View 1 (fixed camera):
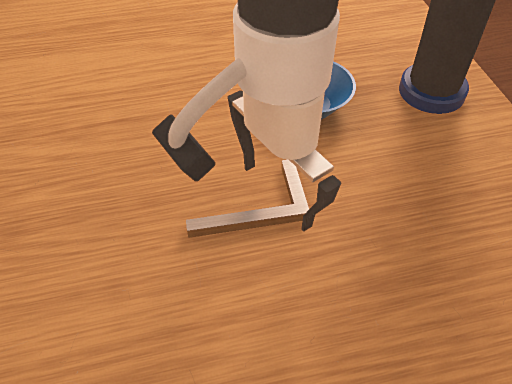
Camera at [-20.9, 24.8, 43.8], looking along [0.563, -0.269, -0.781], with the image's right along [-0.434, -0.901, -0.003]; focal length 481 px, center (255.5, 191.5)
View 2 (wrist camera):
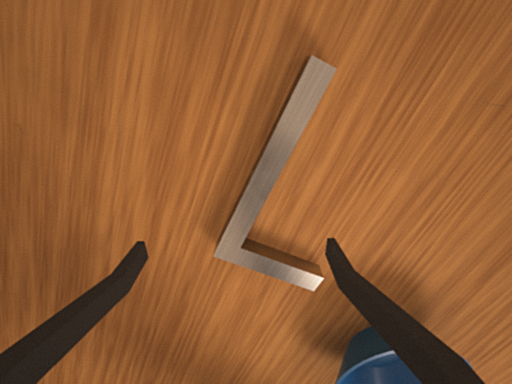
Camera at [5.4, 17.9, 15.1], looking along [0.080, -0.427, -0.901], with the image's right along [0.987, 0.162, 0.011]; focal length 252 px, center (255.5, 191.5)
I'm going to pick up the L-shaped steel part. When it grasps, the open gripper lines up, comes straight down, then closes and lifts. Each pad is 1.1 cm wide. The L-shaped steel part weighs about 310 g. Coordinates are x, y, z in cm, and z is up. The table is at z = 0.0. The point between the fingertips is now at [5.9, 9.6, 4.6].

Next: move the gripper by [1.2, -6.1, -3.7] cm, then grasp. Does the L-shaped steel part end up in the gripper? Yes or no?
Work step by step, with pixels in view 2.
Open fingertips: [183, 284] and [306, 282]
Their height above the table: 0.9 cm
Way in: a finger hits the L-shaped steel part at [312, 290].
Answer: No

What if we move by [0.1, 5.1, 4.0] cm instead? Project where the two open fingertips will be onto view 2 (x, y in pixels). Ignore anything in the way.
[93, 201] and [414, 196]

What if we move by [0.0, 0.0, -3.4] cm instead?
[166, 216] and [312, 213]

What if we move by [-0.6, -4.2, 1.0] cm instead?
[130, 320] and [298, 317]
